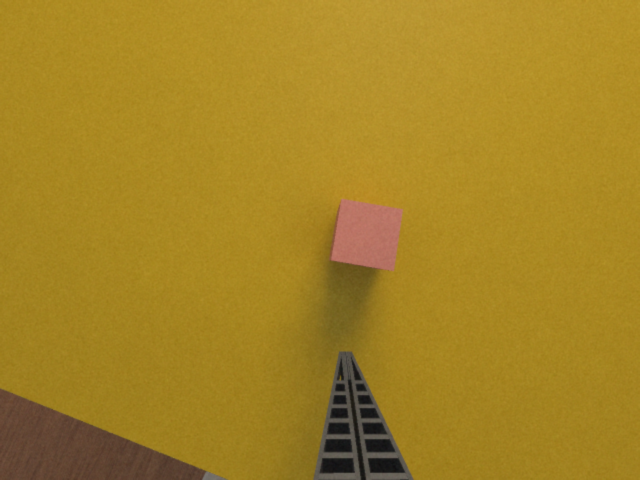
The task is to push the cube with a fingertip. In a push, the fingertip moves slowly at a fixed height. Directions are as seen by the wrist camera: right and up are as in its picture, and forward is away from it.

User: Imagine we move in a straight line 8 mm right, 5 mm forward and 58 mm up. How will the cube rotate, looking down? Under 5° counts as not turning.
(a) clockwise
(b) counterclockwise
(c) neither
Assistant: c

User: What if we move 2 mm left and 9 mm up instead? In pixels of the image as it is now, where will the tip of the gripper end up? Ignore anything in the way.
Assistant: [342, 343]
